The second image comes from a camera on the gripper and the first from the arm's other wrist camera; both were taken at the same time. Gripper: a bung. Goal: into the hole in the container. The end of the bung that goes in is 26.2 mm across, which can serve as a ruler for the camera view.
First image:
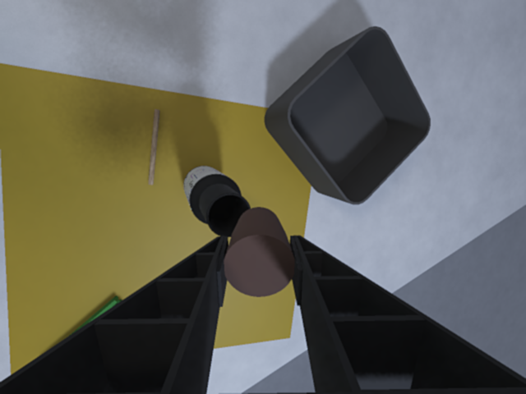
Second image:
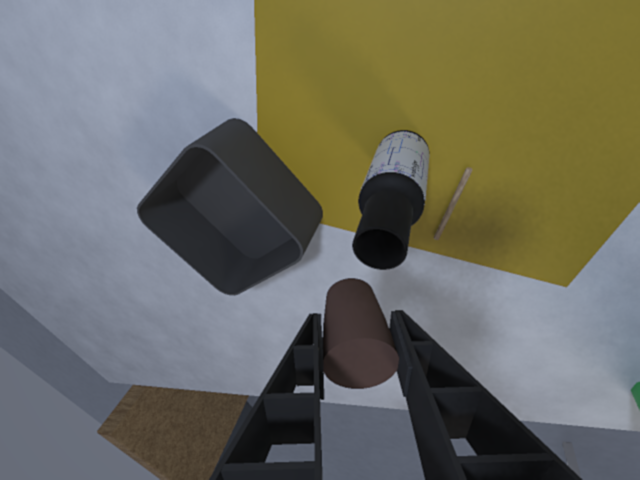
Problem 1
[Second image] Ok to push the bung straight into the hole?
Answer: Not yet. Swing the bung's rear end 17° to the left and 9° further from the camera, pivoting on its leading end. Move the bung 7.5 mm to the right and 3.3 mm nearer to the camera. Then slide it straight in.
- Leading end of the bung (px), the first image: (258, 226)
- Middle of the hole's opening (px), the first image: (229, 215)
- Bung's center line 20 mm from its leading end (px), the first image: (259, 245)
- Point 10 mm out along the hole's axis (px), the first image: (233, 219)
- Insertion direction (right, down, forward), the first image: [-0.32, -0.19, 0.93]
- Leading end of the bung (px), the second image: (349, 296)
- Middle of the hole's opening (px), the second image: (379, 249)
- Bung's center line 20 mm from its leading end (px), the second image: (355, 329)
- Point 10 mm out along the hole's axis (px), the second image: (376, 261)
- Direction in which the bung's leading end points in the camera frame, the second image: [-0.01, -0.51, 0.86]
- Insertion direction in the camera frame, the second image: [0.30, -0.59, 0.75]
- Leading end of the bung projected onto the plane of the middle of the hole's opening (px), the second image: (364, 250)
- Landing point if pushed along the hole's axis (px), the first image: (241, 210)
